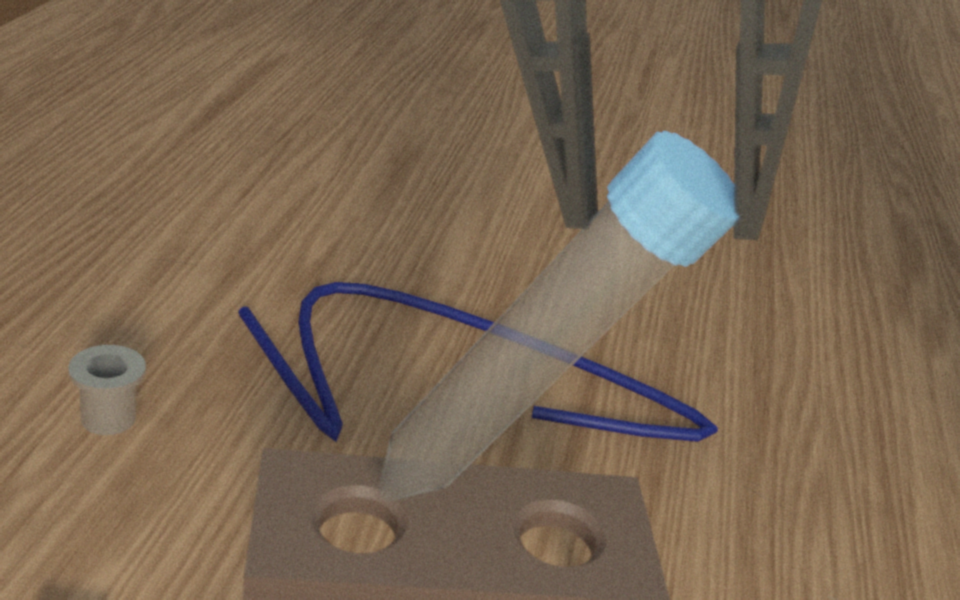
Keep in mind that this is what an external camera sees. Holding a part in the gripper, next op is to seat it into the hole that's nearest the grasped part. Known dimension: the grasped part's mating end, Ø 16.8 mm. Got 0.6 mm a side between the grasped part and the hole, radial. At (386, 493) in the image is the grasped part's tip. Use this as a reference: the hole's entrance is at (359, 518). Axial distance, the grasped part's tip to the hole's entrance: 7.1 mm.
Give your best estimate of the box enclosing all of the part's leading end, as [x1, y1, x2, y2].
[378, 485, 394, 501]
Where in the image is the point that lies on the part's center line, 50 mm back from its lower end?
(516, 360)
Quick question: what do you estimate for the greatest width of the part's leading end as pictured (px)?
19 px
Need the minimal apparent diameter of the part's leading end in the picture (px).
13 px
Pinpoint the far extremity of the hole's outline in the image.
(363, 491)
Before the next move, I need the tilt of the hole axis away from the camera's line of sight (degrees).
46.9°
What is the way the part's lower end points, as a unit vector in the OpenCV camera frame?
[-0.57, 0.62, 0.54]
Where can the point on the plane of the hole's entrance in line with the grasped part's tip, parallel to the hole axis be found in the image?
(382, 516)
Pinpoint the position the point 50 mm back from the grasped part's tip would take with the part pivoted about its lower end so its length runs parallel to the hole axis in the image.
(413, 307)
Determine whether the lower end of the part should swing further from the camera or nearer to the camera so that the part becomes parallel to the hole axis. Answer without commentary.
Nearer
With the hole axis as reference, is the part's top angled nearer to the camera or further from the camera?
Nearer
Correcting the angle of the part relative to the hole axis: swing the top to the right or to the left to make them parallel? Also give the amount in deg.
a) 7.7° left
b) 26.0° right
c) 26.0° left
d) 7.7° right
c
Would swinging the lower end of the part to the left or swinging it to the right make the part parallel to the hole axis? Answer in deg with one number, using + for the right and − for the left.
26.0
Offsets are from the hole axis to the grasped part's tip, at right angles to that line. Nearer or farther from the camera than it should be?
farther
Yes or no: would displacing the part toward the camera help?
Yes
